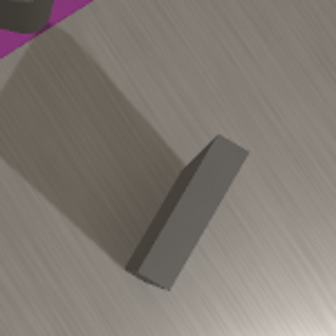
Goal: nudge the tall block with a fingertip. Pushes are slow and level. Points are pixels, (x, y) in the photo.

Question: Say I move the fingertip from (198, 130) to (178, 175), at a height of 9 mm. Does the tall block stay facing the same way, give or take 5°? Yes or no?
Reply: Yes
